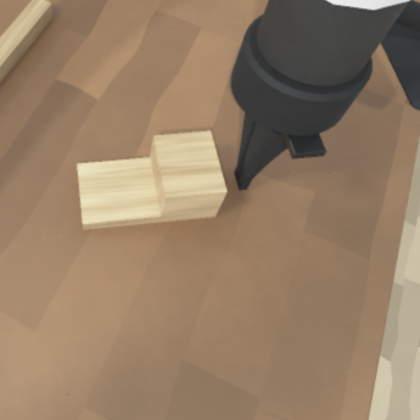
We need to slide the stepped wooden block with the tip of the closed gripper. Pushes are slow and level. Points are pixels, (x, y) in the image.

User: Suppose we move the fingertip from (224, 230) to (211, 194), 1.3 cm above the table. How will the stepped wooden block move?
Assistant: It slides, and turns counterclockwise by about 15° (seen from above).
